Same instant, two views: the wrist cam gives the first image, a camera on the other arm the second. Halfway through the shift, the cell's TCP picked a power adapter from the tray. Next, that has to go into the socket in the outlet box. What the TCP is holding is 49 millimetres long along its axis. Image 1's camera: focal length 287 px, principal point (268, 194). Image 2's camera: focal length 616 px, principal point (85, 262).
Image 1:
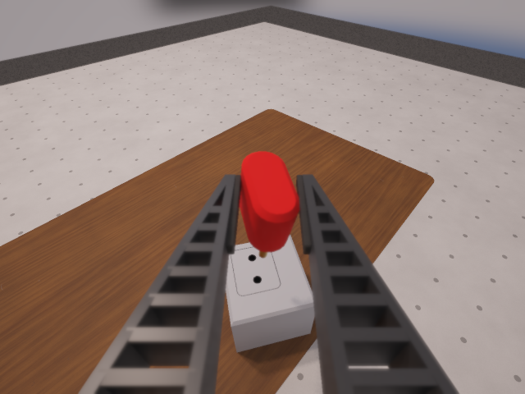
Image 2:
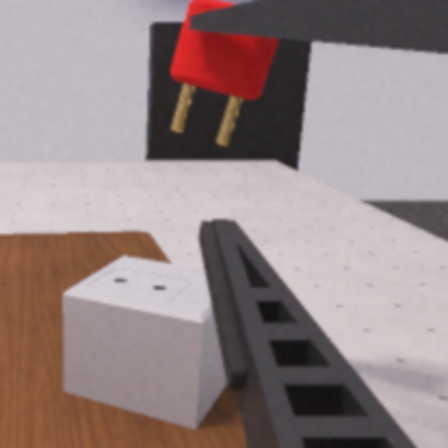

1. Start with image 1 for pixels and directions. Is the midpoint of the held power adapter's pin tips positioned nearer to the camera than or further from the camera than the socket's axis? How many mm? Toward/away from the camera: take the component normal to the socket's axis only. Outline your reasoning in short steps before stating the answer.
Image 1: lower end at (258, 237), socket at (254, 268)
Image 2: lower end at (198, 137), socket at (139, 284)
Let g be the gap along the axis, d the offset away from image 1's camera, and s the offset to the right in image 1
s ≈ 3.1 mm
In image 1 it looks 15.3 mm out along the axis: 0.54 g + 0.84 d - 0.01 s = 15.3
In image 2 it looks 58.1 mm out along the axis: 0.94 g + 0.19 d + 0.29 s = 58.1
Solving: g = 65.7 mm, d = -24.0 mm
=> nearer, 24.0 mm
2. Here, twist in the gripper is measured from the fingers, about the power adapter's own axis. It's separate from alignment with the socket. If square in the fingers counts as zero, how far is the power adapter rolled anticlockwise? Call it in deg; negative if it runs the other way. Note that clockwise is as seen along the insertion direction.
16
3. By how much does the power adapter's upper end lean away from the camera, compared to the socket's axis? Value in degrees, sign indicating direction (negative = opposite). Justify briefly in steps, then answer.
Lower end at (258, 237)
30 mm back along its center line: (265, 206)
If it were straight, that would be at (256, 196)
The difference has a component of 9.3 px nearer to the camera
At about 1.57 px/mm, that's 9.3 / 1.57 = 5.9 mm
Its upper end leans asin(5.9 / 30) = 11° that way, so its lower end points further from the camera
=> -11
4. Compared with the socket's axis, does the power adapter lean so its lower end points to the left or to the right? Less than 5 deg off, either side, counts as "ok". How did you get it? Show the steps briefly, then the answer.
Lower end at (258, 237)
30 mm back along its center line: (265, 206)
If it were straight, that would be at (256, 196)
The difference has a component of 7.9 px to the right
At about 2.24 px/mm, that's 7.9 / 2.24 = 3.5 mm
Its upper end leans asin(3.5 / 30) = 7° that way, so its lower end points to the left
=> left
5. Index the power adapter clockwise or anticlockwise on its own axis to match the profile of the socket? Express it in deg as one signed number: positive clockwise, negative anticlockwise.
3
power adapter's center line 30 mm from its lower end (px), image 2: (222, 59)
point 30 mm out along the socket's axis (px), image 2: (141, 218)
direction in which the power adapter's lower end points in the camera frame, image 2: [-0.23, 0.92, 0.33]
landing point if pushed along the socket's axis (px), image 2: (189, 293)
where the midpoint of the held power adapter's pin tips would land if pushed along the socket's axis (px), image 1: (260, 297)
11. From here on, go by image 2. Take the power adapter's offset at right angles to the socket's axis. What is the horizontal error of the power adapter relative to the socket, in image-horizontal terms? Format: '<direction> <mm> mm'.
right 21.6 mm
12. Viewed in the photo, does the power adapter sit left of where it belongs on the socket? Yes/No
No
